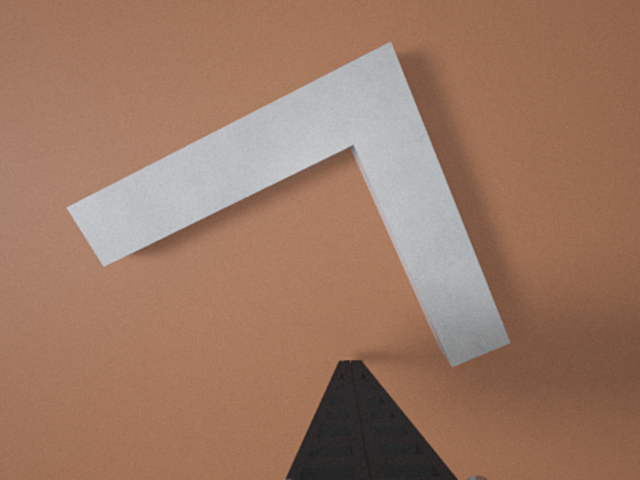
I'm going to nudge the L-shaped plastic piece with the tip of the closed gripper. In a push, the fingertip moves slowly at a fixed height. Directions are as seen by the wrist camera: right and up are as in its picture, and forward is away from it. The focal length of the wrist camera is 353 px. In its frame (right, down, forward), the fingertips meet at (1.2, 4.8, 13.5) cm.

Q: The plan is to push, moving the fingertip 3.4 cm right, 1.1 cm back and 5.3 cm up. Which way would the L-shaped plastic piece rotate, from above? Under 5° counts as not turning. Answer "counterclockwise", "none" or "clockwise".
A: counterclockwise
